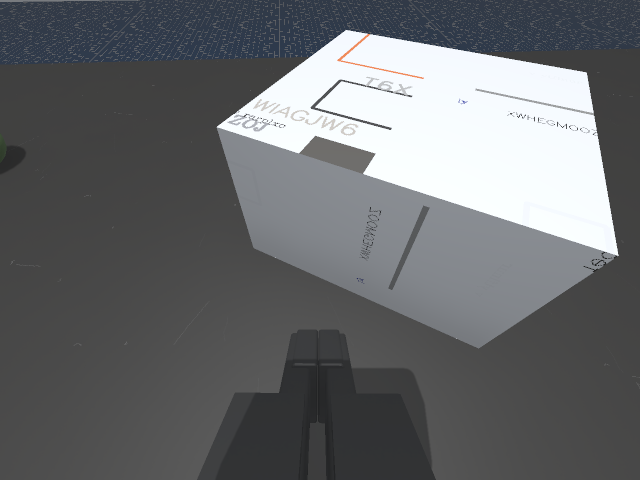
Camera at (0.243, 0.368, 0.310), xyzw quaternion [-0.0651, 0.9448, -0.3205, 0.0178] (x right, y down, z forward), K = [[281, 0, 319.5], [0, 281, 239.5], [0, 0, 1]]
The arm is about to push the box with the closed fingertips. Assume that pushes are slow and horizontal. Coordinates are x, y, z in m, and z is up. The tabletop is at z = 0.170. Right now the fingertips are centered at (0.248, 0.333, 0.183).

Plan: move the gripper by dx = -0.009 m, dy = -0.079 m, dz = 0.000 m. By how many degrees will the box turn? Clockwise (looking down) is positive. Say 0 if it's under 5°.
10
